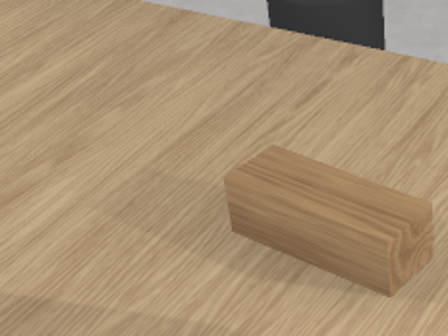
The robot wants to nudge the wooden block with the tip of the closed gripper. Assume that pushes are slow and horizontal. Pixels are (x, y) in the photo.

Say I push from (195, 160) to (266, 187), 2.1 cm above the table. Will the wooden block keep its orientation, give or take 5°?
Yes
